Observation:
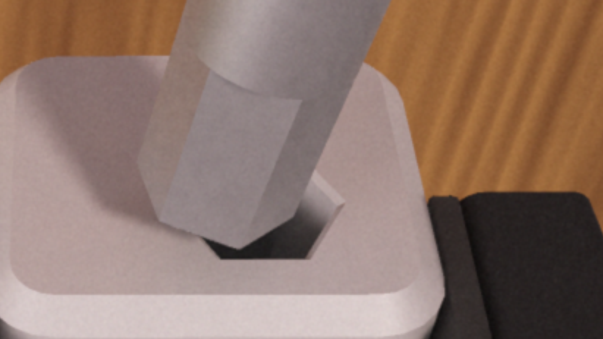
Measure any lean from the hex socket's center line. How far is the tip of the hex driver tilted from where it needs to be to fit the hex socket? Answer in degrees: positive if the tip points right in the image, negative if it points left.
-10°

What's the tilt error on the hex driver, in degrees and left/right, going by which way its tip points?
10° left

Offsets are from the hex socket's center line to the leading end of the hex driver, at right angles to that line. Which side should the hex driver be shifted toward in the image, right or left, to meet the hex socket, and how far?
Right, 2 mm

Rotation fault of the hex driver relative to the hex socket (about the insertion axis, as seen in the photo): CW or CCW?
CW

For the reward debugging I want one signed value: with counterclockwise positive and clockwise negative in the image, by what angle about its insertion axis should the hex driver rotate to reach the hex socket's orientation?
17°

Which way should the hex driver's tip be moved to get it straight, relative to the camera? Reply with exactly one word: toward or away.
away

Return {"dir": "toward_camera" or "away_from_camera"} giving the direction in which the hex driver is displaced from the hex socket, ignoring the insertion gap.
{"dir": "toward_camera"}

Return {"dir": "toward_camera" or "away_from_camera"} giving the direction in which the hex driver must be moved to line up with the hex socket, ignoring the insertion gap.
{"dir": "away_from_camera"}
